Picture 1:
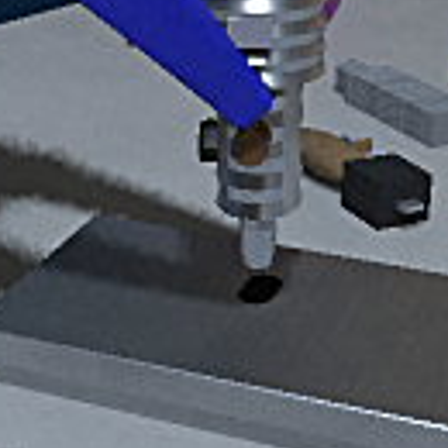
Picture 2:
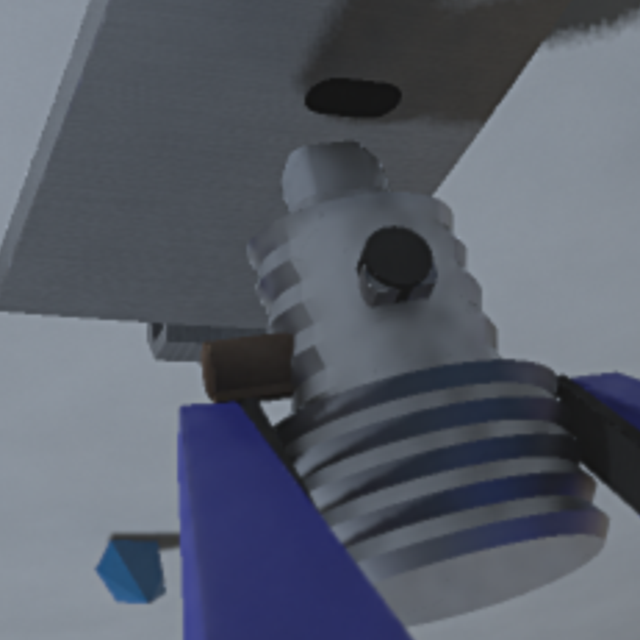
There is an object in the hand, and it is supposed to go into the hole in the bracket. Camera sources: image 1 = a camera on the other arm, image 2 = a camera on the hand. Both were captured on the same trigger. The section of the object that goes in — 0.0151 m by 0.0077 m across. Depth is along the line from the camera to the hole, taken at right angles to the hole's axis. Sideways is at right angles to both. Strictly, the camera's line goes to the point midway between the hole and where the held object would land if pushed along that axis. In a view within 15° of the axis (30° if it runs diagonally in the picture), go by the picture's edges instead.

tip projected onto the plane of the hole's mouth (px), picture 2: [311, 99]
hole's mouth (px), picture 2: [353, 98]
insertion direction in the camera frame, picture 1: [0.06, 0.90, 0.43]
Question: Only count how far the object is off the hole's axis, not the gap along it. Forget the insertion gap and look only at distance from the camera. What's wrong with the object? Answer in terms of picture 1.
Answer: Too close to the camera.
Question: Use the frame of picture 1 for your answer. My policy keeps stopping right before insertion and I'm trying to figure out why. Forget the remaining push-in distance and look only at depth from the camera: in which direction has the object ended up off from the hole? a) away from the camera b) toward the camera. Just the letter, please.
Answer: b
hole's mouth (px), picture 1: [260, 289]
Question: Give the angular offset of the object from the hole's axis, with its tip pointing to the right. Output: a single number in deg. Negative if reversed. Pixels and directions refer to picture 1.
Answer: 1
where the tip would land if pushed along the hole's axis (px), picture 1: [256, 302]
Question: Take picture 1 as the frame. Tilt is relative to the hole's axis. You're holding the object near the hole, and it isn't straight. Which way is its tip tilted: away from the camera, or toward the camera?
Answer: toward
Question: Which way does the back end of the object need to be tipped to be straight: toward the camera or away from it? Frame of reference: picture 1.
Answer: The back end needs to be tipped toward the camera.
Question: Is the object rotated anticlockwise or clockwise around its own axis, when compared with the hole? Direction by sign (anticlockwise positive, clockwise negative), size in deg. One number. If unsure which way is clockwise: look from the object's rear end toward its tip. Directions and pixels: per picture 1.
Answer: 12
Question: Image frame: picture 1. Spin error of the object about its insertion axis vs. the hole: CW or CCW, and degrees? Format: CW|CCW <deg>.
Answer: CCW 12
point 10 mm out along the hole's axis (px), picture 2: [367, 151]
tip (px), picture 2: [325, 156]
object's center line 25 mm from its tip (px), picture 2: [372, 301]
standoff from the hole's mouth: 11 mm
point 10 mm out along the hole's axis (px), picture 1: [262, 249]
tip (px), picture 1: [258, 259]
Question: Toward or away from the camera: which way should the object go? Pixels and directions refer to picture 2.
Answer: Away from the camera
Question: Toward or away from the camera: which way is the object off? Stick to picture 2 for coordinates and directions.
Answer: Toward the camera
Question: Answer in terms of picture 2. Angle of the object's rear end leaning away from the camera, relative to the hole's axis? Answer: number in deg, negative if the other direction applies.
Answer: 0
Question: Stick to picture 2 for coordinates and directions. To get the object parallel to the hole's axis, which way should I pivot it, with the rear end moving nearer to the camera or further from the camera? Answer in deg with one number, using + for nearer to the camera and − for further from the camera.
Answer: 0
